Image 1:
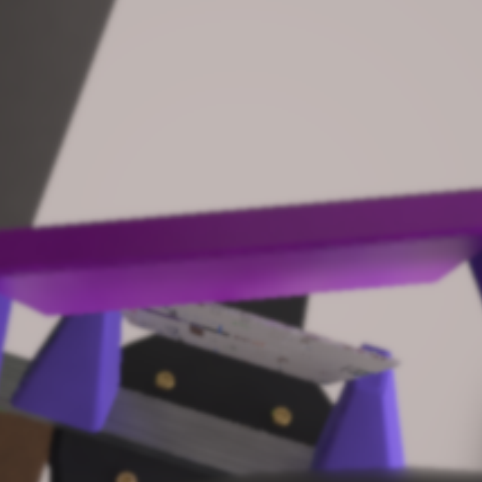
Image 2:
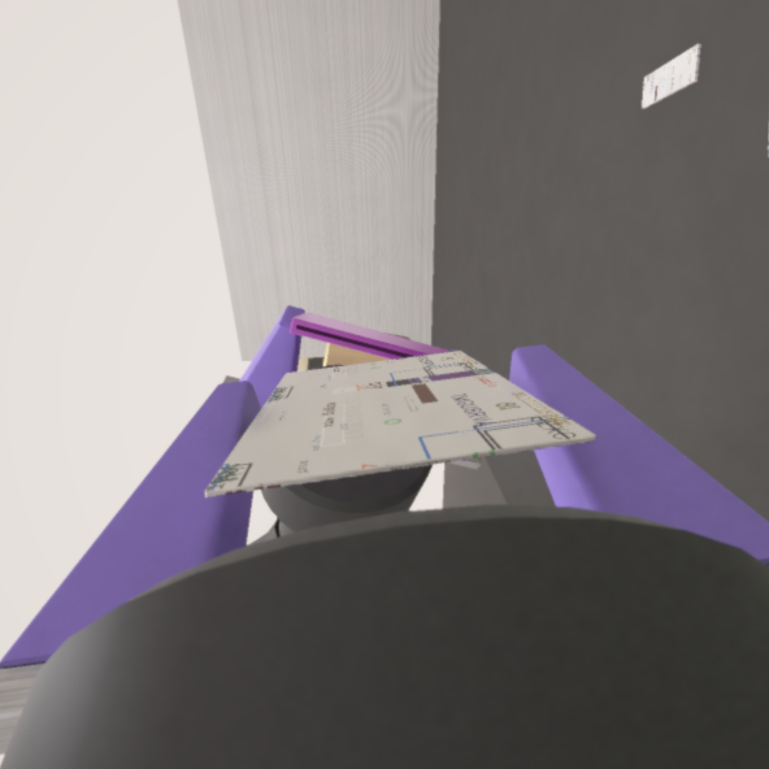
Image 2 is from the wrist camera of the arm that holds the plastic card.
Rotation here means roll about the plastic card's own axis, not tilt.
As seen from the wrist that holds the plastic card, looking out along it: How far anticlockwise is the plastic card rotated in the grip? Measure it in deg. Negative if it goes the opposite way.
0
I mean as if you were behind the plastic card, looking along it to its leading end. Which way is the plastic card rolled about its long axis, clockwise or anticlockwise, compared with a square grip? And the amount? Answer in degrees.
0°
